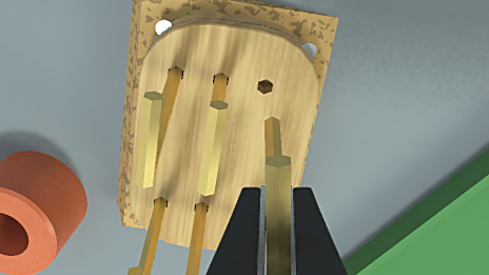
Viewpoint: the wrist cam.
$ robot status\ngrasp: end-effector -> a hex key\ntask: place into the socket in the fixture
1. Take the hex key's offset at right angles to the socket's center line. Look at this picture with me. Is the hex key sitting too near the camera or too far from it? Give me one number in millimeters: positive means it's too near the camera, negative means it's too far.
+5.9 mm
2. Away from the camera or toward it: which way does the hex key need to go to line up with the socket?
away
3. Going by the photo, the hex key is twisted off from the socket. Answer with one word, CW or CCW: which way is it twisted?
CCW
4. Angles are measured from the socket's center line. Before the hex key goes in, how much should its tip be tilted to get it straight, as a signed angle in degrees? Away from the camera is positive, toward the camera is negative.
-6°
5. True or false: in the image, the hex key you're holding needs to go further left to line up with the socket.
True
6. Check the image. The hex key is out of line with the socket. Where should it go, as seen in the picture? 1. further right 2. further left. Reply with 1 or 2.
2
